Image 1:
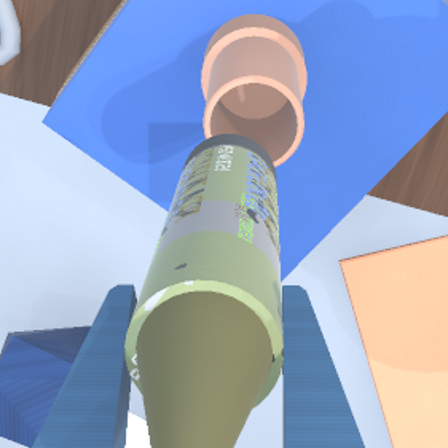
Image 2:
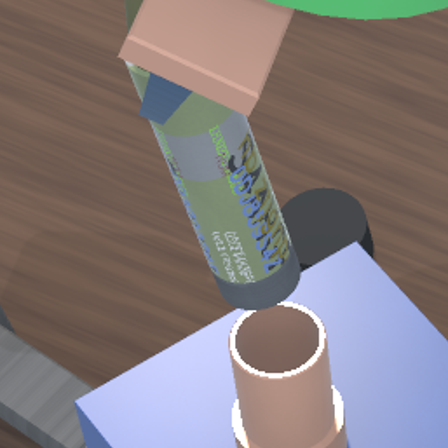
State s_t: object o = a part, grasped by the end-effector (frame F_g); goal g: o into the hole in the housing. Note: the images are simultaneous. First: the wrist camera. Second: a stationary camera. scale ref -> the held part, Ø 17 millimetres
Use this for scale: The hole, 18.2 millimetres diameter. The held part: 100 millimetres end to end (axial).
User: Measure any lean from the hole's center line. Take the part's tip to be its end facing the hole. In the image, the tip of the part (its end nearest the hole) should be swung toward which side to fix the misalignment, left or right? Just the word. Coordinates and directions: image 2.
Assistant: left
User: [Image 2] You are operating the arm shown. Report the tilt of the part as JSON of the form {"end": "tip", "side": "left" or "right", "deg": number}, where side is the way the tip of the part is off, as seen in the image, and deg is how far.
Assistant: {"end": "tip", "side": "right", "deg": 8}
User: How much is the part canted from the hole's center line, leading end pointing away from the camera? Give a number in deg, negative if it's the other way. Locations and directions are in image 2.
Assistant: -3
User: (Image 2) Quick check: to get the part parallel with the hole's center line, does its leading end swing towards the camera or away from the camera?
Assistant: away
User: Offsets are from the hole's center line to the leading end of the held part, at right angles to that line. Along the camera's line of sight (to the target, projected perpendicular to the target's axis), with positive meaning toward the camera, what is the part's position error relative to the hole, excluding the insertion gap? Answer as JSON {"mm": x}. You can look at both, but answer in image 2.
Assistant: {"mm": 4.0}
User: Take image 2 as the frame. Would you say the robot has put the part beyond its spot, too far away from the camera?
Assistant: No
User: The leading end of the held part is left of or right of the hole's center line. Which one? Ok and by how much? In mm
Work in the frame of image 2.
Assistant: left, 1.7 mm
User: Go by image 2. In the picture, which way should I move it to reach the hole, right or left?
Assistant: right
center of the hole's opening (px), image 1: x=253, y=125
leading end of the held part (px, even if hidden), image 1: x=229, y=178
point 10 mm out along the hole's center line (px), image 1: x=253, y=144
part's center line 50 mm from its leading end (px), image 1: x=214, y=283
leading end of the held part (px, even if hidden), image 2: x=261, y=280
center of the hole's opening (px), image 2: x=277, y=339
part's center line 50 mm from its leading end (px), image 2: x=197, y=117
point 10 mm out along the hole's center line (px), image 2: x=273, y=311
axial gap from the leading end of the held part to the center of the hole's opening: 26.5 mm
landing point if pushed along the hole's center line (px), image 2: x=271, y=354
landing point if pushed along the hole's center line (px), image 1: x=232, y=126
